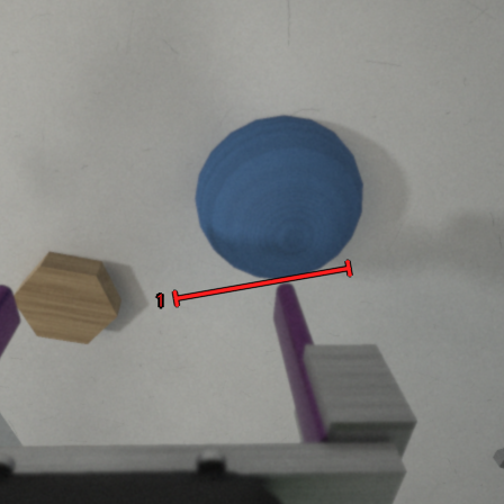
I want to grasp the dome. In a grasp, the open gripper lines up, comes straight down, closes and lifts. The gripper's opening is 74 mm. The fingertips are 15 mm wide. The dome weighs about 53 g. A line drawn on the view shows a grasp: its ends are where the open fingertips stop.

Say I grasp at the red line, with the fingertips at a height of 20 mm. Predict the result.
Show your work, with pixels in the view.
Open fingertips: (175, 298) and (348, 268)
Way in: clear.
The fingers overlap it by 8 mm from their tips.
They meet a corner or a slope.
That's too steep for friction to hold.
Answer: It slips out as the fingers close.
